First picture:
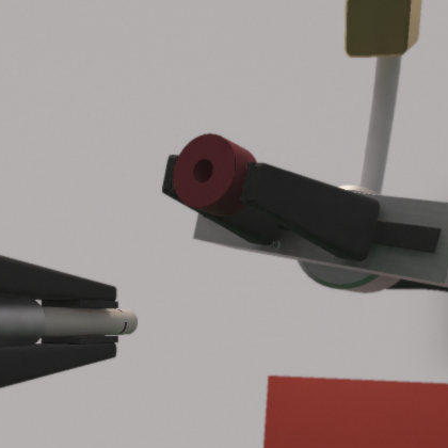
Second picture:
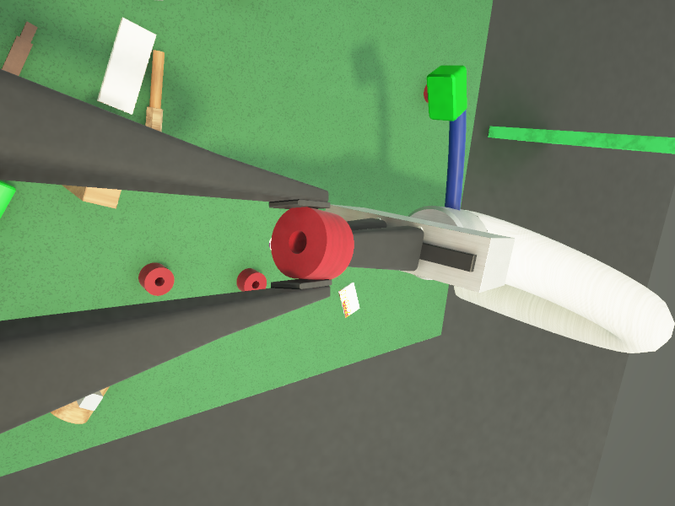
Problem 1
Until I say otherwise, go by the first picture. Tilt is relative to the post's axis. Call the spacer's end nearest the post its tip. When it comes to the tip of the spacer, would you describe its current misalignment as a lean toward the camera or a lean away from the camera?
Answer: Away

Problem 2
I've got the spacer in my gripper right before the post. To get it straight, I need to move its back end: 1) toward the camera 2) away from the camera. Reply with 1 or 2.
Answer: 2

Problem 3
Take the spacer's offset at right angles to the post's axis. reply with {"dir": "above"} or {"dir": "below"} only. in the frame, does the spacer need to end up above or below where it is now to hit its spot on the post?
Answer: {"dir": "below"}

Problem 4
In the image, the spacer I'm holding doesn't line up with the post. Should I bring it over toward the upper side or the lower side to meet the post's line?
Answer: lower

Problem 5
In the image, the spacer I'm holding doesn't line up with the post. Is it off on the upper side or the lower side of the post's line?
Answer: upper
